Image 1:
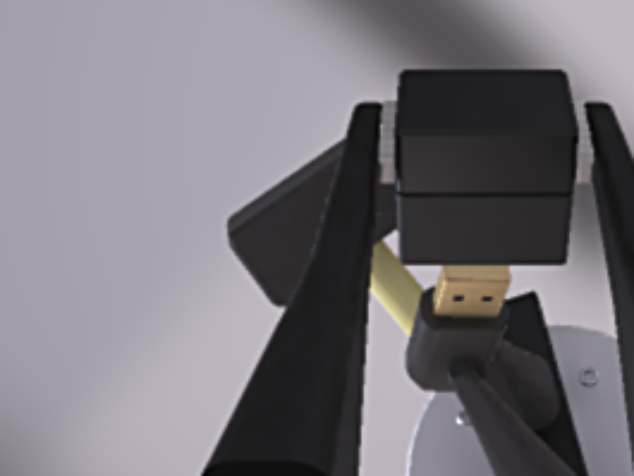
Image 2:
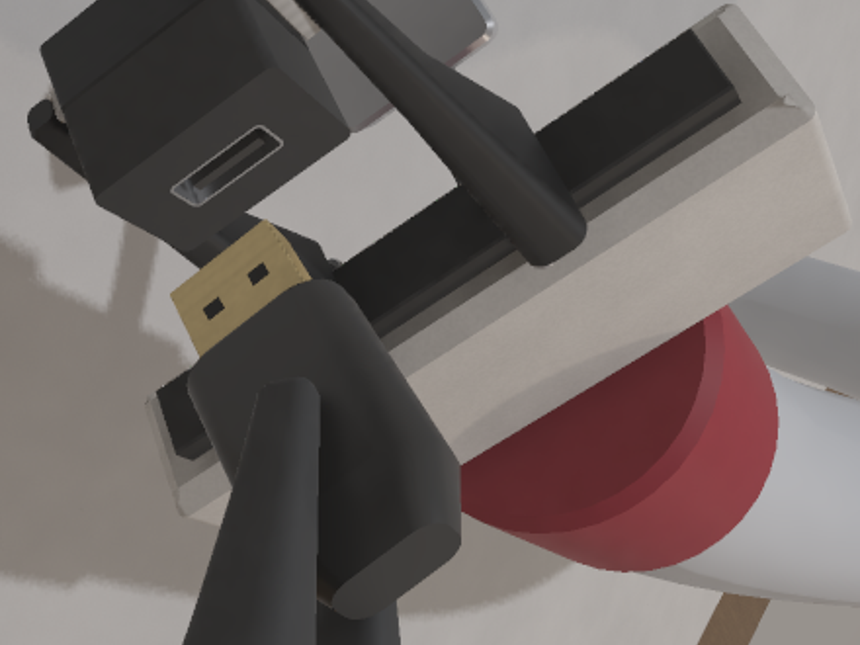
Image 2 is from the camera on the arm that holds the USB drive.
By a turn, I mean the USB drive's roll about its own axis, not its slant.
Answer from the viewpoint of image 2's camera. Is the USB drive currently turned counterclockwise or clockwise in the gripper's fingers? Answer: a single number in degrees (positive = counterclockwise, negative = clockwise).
5
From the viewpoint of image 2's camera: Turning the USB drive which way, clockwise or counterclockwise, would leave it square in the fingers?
clockwise
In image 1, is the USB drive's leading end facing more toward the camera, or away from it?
toward
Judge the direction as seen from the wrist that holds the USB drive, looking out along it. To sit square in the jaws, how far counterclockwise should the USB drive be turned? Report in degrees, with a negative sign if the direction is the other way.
-5
